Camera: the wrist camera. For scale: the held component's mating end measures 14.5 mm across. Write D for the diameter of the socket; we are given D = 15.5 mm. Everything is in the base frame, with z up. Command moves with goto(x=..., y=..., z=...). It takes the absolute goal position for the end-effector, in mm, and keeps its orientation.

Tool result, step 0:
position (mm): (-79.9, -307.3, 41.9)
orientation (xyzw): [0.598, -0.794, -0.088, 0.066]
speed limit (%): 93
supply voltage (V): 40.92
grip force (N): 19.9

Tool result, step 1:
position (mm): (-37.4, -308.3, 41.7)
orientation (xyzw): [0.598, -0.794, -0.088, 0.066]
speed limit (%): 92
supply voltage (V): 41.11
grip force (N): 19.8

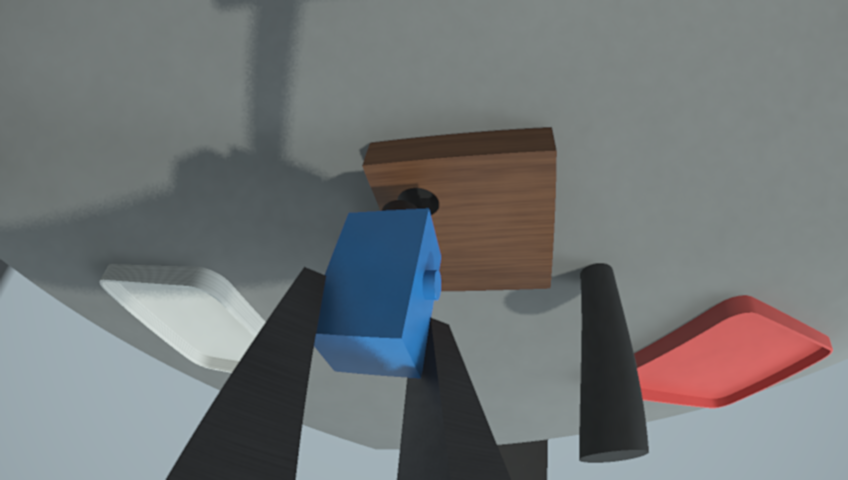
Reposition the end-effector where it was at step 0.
goto(x=-79.9, y=-307.3, z=41.9)
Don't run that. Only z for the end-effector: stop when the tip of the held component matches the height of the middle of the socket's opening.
goto(x=-37.4, y=-308.3, z=35.4)
